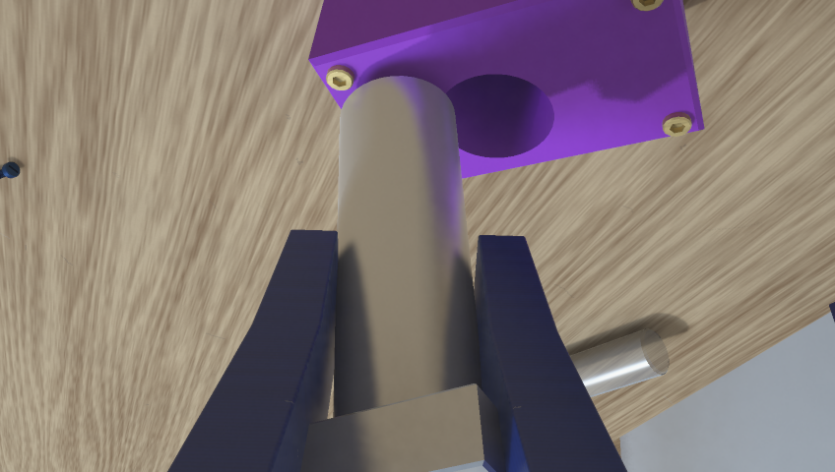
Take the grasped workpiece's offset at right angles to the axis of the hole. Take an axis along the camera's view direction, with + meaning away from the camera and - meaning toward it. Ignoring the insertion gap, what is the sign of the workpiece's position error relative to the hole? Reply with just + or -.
-
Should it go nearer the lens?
No
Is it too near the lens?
Yes
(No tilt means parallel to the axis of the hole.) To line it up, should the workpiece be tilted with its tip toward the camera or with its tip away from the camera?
Tilt it 2° with its tip toward the camera.
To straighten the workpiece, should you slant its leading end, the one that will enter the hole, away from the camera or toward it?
toward
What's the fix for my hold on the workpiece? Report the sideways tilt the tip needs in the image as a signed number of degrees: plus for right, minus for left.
8°
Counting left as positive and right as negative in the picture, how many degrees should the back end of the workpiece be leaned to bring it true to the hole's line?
8°
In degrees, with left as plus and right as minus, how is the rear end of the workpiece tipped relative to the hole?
-8°
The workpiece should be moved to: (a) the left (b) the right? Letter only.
b
